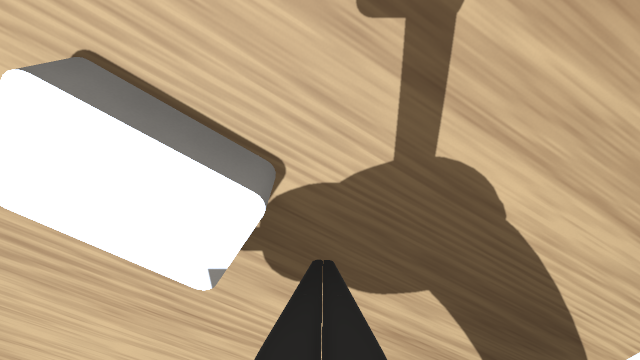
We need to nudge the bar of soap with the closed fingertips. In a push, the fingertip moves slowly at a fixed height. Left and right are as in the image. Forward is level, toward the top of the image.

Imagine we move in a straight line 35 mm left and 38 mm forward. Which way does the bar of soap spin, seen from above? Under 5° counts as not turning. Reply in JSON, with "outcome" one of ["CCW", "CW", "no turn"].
{"outcome": "CCW"}

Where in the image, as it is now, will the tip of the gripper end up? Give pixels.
[228, 185]

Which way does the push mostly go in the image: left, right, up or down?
left

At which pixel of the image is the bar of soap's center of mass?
[145, 182]

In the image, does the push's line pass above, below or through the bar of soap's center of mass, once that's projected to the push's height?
Above it
